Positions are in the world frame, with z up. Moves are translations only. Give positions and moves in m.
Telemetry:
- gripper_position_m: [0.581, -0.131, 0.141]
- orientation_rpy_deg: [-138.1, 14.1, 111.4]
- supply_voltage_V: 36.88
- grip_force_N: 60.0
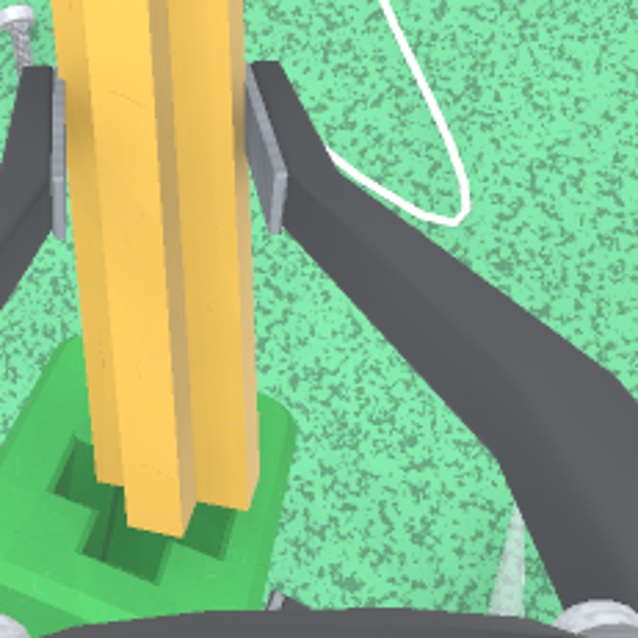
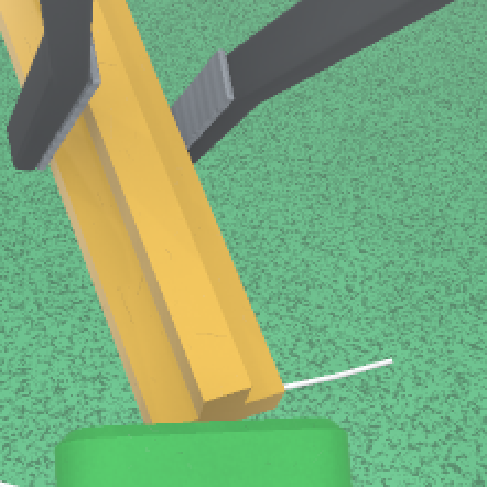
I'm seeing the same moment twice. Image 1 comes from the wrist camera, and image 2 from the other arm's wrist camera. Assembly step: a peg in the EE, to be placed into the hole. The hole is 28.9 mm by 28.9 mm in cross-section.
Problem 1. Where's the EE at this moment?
[0.581, -0.131, 0.141]
